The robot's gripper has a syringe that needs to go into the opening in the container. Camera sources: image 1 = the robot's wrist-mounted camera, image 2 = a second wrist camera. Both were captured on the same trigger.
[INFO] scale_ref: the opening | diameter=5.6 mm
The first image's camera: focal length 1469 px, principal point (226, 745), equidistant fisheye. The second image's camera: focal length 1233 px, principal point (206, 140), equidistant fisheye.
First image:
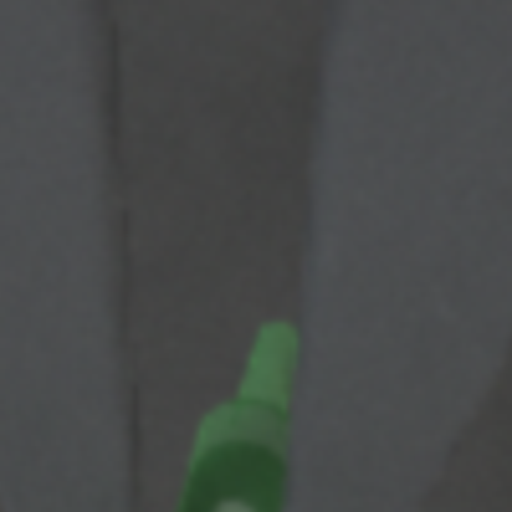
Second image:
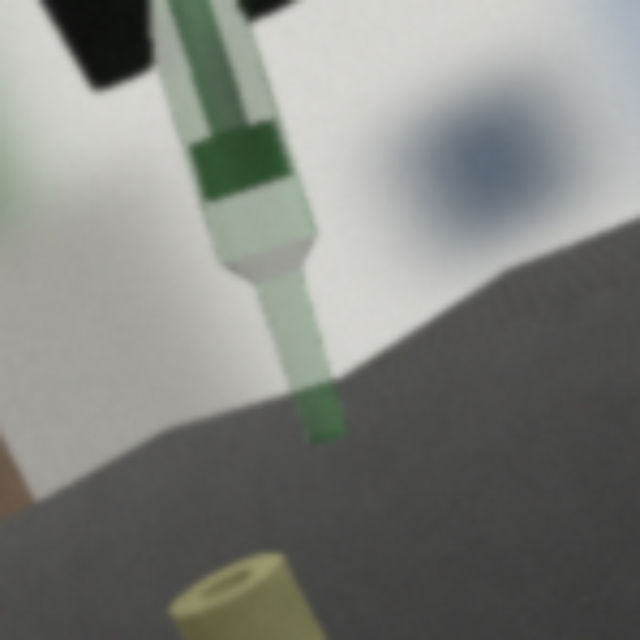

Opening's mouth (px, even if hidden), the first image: (430, 252)
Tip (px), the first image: (279, 337)
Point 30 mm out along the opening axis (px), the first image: (464, 418)
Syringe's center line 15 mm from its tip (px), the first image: (260, 413)
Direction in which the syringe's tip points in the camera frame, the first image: [0.16, -0.73, 0.67]
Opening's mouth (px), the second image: (225, 584)
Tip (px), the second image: (327, 436)
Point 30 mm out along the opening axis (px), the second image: (79, 303)
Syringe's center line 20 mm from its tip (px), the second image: (268, 249)
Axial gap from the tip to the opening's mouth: 6.7 mm
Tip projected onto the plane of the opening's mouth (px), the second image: (356, 492)
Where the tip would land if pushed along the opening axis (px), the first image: (277, 304)
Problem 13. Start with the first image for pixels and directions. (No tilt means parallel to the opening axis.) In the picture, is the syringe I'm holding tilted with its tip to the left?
No
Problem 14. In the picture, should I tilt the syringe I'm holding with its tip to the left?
Yes
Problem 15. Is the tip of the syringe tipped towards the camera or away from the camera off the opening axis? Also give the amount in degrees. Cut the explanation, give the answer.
Away, 4.6°
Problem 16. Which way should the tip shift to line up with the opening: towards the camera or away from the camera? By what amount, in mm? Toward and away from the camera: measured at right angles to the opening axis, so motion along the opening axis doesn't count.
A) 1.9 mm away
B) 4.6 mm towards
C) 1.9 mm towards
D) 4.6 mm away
B
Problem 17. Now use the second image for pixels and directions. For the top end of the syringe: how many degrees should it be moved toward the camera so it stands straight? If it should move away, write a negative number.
-2.0°
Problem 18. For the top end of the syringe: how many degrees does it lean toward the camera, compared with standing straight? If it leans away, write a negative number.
+2.0°
